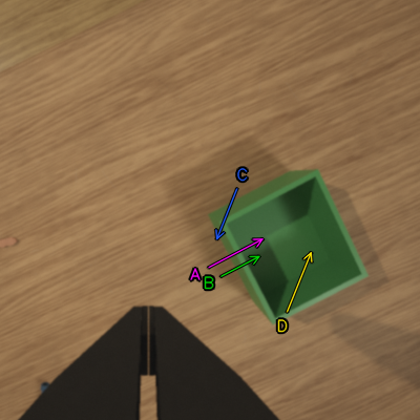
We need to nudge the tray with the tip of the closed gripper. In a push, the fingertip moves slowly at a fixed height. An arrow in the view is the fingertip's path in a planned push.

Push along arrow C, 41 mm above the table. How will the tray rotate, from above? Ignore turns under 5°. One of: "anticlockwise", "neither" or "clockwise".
anticlockwise
